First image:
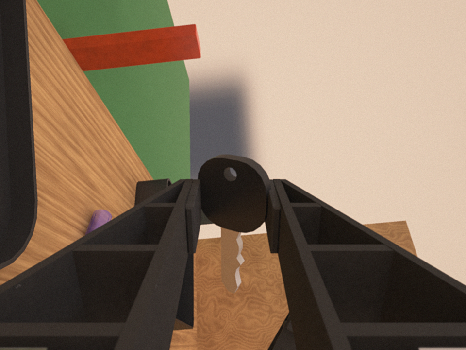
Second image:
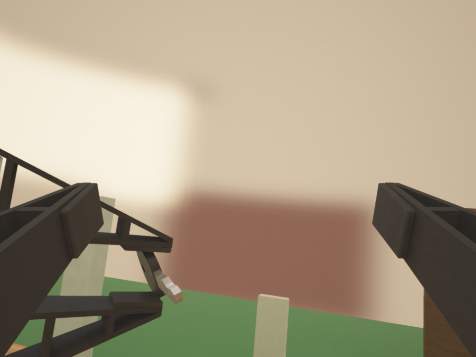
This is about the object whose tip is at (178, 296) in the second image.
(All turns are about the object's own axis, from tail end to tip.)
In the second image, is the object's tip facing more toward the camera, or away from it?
toward
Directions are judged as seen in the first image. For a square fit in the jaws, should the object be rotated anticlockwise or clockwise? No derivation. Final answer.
anticlockwise
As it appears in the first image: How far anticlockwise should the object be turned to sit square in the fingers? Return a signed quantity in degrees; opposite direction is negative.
+28
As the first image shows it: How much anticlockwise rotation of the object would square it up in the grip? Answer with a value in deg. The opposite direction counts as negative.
+28
